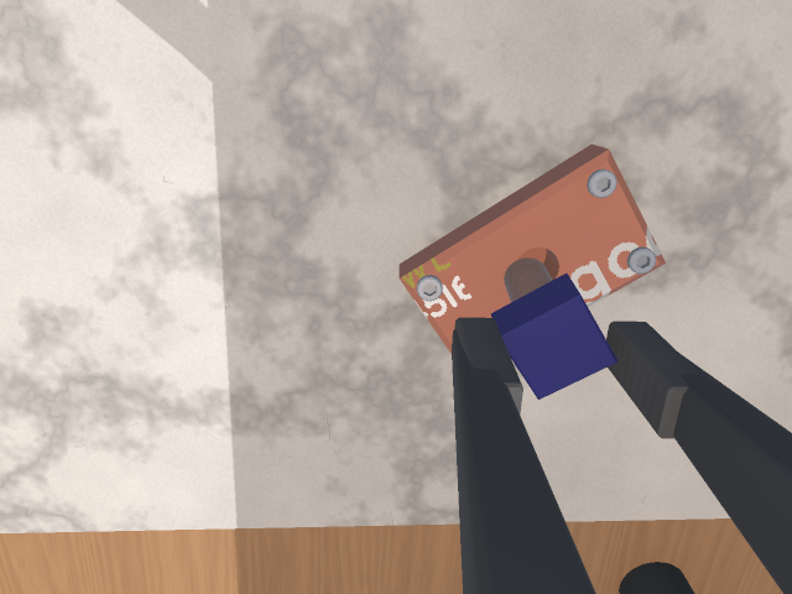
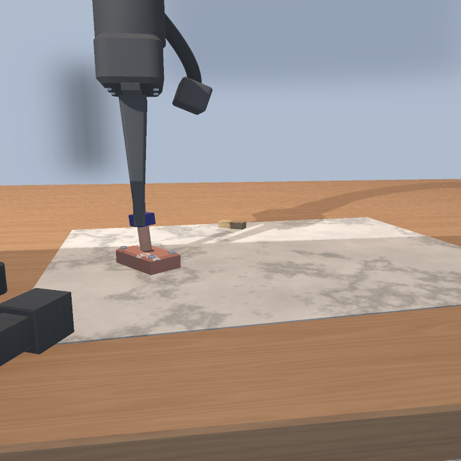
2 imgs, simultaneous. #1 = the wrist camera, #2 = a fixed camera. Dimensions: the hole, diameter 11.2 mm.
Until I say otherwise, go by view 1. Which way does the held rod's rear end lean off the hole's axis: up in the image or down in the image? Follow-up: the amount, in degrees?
Down, 5 deg

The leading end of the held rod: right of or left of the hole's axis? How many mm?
Left, 2.7 mm

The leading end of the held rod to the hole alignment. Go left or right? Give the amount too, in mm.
Right, 2.7 mm

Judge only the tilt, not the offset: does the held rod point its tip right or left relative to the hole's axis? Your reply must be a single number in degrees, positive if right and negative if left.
2

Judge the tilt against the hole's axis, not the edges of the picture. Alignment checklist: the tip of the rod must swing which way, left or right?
left

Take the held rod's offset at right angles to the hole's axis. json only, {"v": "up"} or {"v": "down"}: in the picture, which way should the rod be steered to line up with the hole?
{"v": "up"}

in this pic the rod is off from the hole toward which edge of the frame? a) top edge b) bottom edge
b
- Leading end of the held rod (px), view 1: [525, 277]
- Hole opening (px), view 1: [536, 268]
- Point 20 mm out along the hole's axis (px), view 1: [559, 297]
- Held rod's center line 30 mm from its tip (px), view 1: [553, 338]
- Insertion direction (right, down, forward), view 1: [0.00, -0.36, 0.93]
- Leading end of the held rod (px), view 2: [146, 249]
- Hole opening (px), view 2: [148, 250]
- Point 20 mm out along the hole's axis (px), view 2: [147, 230]
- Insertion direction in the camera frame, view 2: [0.00, 0.98, 0.20]
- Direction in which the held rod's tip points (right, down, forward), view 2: [0.10, 0.98, 0.19]
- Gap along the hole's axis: 0.7 mm
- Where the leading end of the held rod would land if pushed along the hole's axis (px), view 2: [146, 250]
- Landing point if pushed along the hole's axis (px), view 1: [525, 277]

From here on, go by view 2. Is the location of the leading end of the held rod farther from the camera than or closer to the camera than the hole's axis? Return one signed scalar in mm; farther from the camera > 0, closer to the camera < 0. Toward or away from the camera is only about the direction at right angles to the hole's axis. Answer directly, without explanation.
2.7
